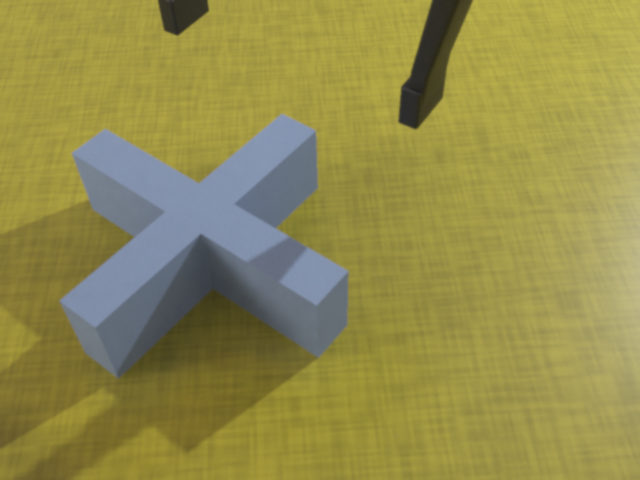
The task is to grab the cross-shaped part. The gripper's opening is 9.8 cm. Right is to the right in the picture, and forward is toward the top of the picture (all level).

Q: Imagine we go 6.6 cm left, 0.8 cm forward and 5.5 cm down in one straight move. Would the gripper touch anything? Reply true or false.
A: true
